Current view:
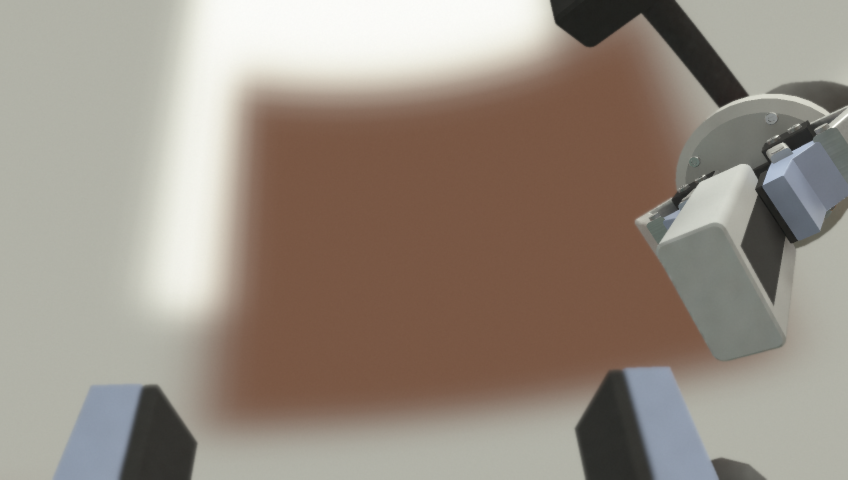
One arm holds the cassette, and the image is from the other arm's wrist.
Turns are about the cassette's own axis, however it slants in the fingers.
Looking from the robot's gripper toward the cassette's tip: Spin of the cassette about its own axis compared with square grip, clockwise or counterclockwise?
Counterclockwise
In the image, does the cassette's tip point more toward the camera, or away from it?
Toward
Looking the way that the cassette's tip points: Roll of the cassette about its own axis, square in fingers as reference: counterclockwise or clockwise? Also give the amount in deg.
Counterclockwise, 4°
